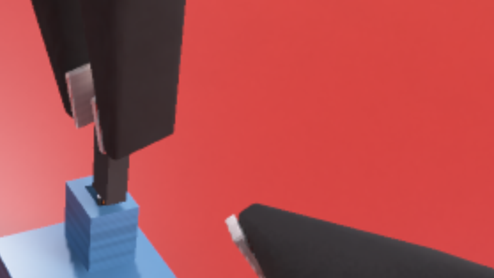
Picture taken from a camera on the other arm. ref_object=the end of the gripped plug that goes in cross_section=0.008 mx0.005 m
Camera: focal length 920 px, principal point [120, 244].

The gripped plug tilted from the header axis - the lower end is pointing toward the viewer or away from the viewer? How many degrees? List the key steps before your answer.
Lower end at [109, 194]
10 mm back along its center line: [111, 158]
If it were straight, that would be at [111, 158]
The difference has a component of 0.1 px toward the viewer
At about 2.54 px/mm, that's 0.1 / 2.54 = 0.0 mm
Its rear end leans asin(0.0 / 10) = 0° that way
So: 0 deg
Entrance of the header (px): [101, 194]
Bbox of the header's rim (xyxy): [84, 181, 119, 206]
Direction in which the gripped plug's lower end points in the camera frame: [-0.05, 0.77, 0.64]
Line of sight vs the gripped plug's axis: 53 deg
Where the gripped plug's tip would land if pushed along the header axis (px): [108, 201]
